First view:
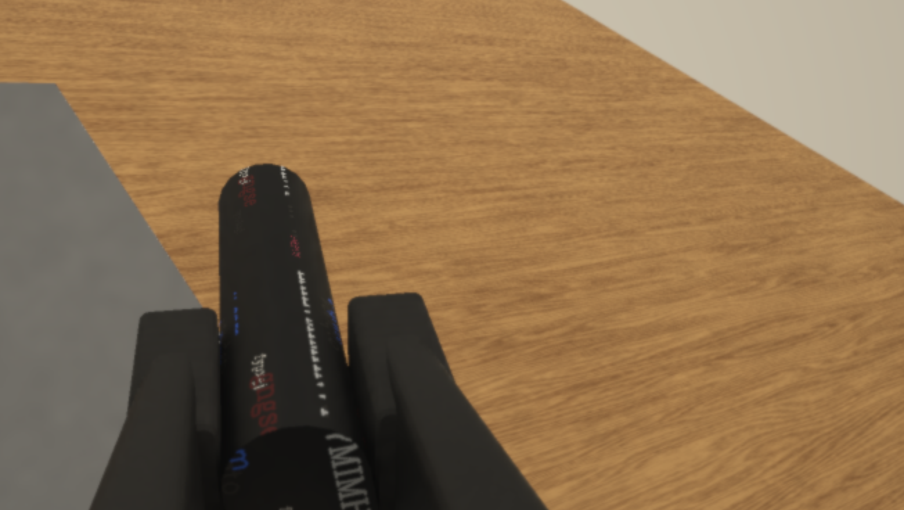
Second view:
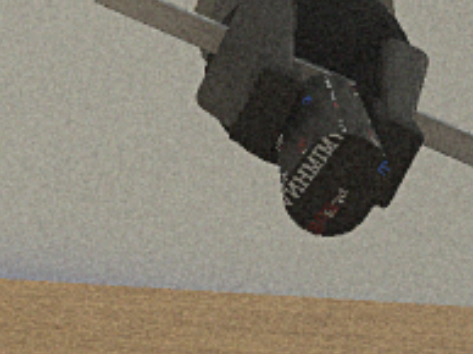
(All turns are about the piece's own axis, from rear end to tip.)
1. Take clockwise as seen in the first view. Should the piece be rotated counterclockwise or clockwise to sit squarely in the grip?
Clockwise

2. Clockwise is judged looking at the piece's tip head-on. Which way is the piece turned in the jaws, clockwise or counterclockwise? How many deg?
Clockwise, 8.7 deg

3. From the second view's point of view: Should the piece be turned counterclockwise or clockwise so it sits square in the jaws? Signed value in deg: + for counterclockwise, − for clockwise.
8.7

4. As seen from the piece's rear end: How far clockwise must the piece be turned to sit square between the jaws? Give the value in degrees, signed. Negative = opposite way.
8.7
